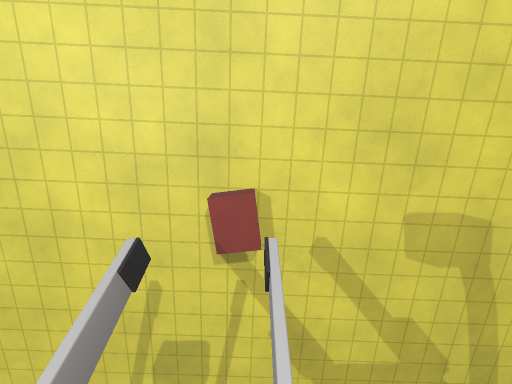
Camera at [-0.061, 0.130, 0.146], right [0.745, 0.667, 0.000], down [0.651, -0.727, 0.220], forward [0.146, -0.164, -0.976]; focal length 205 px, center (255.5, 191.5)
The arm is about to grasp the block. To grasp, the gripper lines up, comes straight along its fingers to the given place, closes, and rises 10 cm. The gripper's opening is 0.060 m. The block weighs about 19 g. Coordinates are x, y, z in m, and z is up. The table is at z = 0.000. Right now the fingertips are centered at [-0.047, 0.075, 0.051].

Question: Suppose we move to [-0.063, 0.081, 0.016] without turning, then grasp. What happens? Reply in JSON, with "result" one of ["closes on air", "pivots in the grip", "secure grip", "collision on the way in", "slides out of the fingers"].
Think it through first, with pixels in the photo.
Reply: Open fingertips: [158, 201] and [249, 201]
Their height above the table: 0.016 m
Way in: a finger hits the block at [250, 213].
Answer: {"result": "collision on the way in"}
